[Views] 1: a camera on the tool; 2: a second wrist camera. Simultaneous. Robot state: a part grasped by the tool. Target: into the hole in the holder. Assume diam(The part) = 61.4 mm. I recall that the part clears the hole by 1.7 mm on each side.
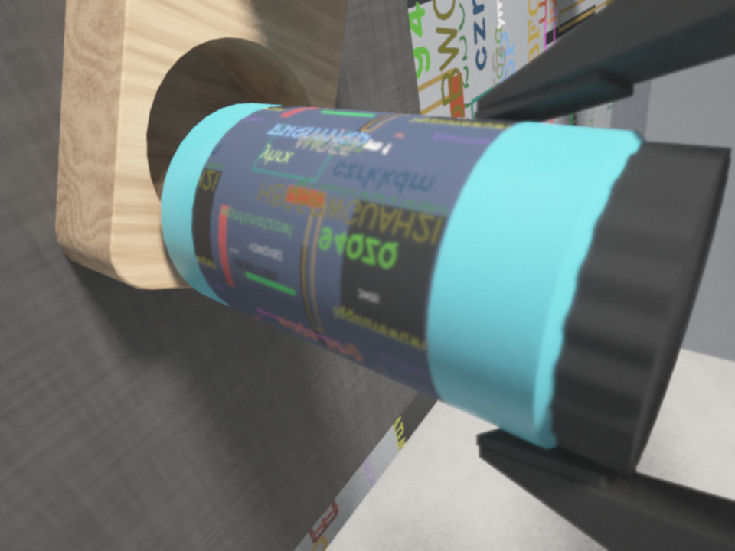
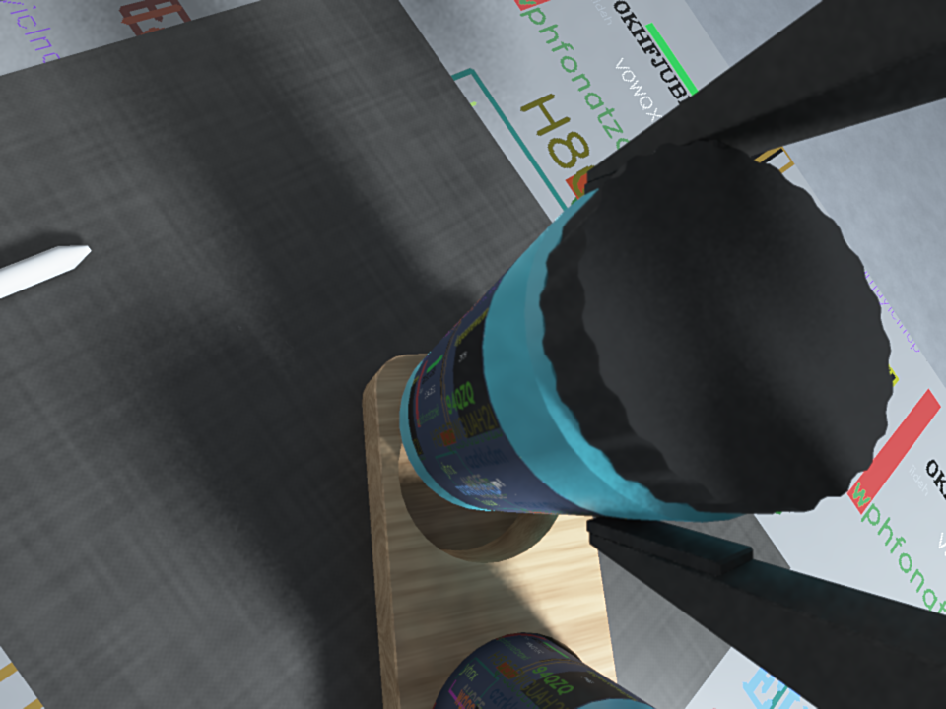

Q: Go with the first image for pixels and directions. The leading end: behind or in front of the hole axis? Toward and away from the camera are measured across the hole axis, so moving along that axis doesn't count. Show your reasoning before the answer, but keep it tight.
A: The first image: leading end at (249, 206), hole at (246, 152)
The second image: leading end at (483, 420), hole at (488, 466)
Let g be the gap along the axis, d the offset away from the first image's camera, and s the offset downward in the first image
s ≈ 16.3 mm
In the first image it looks 1.5 mm out along the axis: 0.63 g + 0.78 d - 0.06 s = 1.5
In the second image it looks -1.0 mm out along the axis: 0.35 g - 0.93 d - 0.07 s = -1.0
Solving: g = 2.8 mm, d = 0.9 mm
Final answer: behind
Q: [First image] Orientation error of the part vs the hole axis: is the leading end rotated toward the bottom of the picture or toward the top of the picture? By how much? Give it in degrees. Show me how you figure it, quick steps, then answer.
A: Leading end at (249, 206)
50 mm back along its center line: (375, 238)
If it were straight, that would be at (376, 230)
The difference has a component of 8.0 px toward the bottom of the picture
At about 3.92 px/mm, that's 8.0 / 3.92 = 2.0 mm
Its tail end leans asin(2.0 / 50) = 2° that way, so its leading end points toward the top of the picture
Final answer: 2° up
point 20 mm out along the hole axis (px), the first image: (291, 156)
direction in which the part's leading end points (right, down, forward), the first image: [-0.78, -0.24, 0.58]
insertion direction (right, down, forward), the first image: [-0.79, -0.20, 0.58]
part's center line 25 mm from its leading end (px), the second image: (510, 409)
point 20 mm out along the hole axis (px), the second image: (510, 465)
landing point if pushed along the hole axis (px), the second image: (480, 421)
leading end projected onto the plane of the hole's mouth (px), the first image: (243, 205)
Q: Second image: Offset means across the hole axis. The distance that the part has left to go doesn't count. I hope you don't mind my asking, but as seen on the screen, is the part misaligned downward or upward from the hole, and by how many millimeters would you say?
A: Upward, 16.3 mm
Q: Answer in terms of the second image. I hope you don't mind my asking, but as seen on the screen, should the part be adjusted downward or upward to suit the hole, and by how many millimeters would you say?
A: Downward, 16.3 mm
